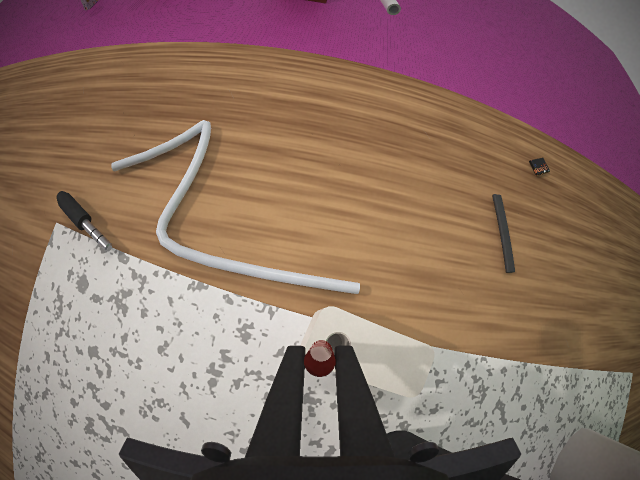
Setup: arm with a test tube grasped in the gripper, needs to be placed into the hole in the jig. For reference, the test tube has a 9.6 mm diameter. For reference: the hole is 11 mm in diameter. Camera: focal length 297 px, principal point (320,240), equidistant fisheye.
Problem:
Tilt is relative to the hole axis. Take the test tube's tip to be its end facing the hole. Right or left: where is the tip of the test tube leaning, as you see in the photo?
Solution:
right
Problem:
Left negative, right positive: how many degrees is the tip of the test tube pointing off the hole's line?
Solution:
8°
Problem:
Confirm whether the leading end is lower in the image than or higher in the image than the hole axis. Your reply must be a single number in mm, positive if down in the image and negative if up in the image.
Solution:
1.8
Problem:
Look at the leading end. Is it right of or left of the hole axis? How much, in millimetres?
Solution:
9.0 mm left
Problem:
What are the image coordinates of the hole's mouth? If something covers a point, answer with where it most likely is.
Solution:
(338,344)
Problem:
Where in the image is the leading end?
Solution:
(321,350)
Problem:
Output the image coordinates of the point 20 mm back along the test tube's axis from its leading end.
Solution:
(320,355)
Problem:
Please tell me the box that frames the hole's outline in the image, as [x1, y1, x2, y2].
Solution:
[326, 333, 349, 356]
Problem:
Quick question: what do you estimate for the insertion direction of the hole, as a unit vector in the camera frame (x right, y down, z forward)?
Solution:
[-0.13, 0.28, 0.95]
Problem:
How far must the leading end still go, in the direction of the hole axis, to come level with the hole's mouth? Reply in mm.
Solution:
Unclear from nearly end-on: roughly 0 to 10 mm. A side view would settle it.
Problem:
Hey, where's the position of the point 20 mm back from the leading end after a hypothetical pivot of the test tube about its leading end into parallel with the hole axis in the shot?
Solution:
(328,355)
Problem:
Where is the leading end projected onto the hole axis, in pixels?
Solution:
(341,346)
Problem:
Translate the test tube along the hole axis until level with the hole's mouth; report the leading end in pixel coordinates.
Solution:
(319,349)
